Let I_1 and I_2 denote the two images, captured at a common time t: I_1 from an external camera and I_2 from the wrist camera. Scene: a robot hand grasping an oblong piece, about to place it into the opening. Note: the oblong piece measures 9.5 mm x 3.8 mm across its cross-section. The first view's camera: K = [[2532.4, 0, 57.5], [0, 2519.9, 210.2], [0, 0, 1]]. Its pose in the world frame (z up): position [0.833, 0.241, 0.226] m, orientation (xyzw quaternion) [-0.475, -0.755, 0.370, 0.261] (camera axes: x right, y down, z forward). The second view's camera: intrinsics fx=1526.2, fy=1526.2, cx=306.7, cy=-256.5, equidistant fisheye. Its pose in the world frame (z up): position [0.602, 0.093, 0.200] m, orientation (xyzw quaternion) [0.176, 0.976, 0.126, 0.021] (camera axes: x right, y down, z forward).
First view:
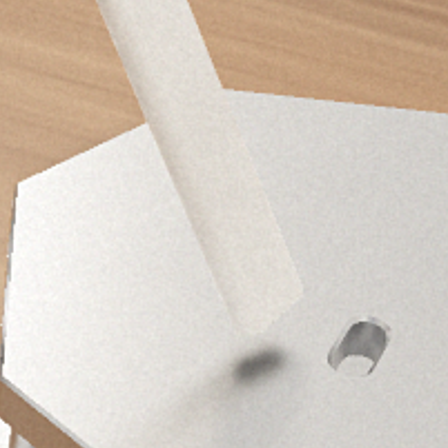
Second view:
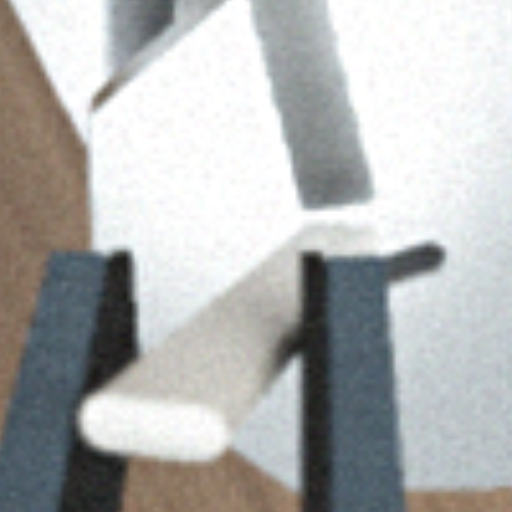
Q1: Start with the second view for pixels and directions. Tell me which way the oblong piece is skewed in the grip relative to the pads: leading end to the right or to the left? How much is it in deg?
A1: right, 10 deg
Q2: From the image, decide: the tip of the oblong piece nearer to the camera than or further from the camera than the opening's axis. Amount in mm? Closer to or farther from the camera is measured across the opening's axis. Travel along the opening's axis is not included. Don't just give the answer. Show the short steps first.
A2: The second view: leading end at (339, 237), opening at (402, 267)
The first view: leading end at (270, 313), opening at (359, 345)
Let g be the gap along the axis, d the offset away from the second view's camera, and s the offset to the right in the second view
s ≈ -6.5 mm
In the second view it looks -4.1 mm out along the axis: 0.62 g + 0.78 d + 0.02 s = -4.1
In the first view it looks 1.1 mm out along the axis: 0.77 g - 0.27 d + 0.58 s = 1.1
Solving: g = 3.6 mm, d = -7.9 mm
=> nearer, 7.9 mm
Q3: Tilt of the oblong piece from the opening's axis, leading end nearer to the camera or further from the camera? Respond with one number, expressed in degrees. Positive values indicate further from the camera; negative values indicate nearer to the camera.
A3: 29
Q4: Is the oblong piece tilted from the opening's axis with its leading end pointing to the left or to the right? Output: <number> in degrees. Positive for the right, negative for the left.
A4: 9
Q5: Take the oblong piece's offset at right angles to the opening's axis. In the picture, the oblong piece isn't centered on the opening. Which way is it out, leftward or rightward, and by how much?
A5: Leftward, 6.5 mm
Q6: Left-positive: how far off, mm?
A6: 6.5 mm
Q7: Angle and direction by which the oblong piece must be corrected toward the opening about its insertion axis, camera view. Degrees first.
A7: 20° counterclockwise
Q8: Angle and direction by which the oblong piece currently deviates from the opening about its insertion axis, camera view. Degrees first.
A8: 20° clockwise
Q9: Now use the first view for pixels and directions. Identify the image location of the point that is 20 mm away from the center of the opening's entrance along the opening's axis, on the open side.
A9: (395, 199)
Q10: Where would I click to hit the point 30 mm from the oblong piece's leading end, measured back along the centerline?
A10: (171, 73)
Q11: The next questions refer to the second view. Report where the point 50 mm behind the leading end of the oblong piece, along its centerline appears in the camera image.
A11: (236, 343)
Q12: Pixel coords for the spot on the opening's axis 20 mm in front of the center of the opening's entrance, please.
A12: (417, 385)
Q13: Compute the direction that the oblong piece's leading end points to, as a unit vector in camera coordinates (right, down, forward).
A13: [0.18, 0.15, 0.97]
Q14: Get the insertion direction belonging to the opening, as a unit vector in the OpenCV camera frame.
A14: [-0.03, -0.32, 0.95]
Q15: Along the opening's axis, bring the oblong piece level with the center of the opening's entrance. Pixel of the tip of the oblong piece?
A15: (338, 218)
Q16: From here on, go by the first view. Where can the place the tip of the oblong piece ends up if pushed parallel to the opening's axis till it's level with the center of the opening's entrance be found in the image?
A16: (265, 338)
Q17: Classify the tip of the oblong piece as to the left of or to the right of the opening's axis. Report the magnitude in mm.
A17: left, 10.0 mm
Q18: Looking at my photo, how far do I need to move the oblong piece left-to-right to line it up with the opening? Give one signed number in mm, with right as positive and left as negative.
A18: +10.0 mm
